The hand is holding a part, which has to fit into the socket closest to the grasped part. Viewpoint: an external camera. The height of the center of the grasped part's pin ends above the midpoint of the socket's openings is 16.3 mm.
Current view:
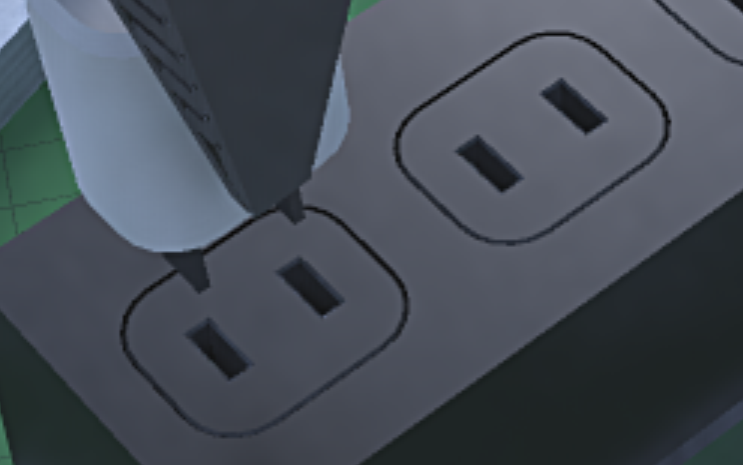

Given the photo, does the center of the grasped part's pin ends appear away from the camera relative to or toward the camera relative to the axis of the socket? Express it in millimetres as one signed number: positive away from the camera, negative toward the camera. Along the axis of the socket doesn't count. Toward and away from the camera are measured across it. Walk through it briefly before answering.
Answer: Bottom at (235, 239), socket at (264, 318)
Gap along the axis ≈ 16.3 mm
Pushed straight in, it lands at (247, 327)
Its miss has a component of 7.3 px toward the camera
Scale that way ≈ 7.48 px/mm
Offset = 7.3 / 7.48 = 1.0 mm
Answer: -1.0
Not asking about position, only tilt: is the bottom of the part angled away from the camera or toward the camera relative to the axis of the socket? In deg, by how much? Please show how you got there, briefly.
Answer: If it were straight, the part would be seen about 37° from end-on
It's seen about 35° from end-on
Its back end leans 37 - 35 = 2° toward the camera, so its bottom points away from the camera
Answer: 2° away
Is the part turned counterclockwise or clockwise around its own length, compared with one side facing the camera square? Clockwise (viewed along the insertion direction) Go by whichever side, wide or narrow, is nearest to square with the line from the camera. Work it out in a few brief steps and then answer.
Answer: Across its bottom, its midline runs from (181, 277) to (287, 201)
Square to the camera, that would run from (169, 254) to (300, 224)
So it's rolled about 27° counterclockwise
Answer: Counterclockwise
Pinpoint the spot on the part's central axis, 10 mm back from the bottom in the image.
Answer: (222, 185)
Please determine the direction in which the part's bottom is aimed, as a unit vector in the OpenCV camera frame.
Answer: [0.09, 0.62, 0.78]
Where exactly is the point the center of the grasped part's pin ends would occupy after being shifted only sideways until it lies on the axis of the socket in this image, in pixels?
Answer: (253, 229)
